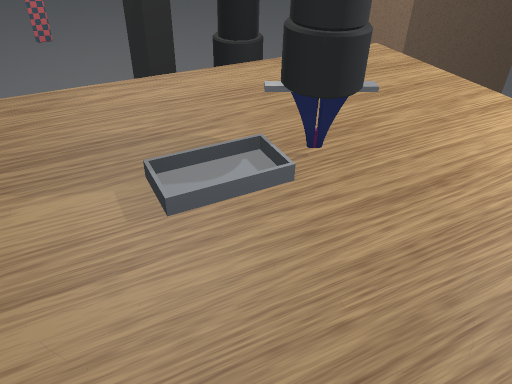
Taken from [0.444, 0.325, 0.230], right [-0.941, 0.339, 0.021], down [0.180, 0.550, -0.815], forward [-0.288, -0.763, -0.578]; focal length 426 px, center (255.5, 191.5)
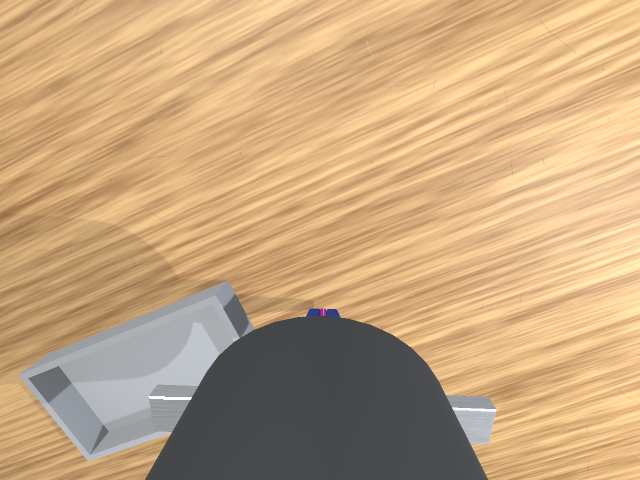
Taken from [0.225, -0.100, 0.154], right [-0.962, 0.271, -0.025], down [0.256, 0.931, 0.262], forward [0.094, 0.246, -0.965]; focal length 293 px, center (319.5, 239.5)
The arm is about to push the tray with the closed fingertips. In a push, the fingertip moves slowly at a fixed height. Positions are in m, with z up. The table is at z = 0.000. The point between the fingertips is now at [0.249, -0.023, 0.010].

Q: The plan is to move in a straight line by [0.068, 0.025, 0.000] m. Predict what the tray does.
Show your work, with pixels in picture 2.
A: The push goes from [323, 312] to [224, 376].
In picture 2, it goes mostly left.
The center of mass is at [158, 370]. Projected to the push's height, it's at [155, 374].
The push's line passes below the center of mass.
Pushing left, below the center of mass, turns it clockwise.
Answer: It slides, and turns clockwise by about 10° (seen from above).
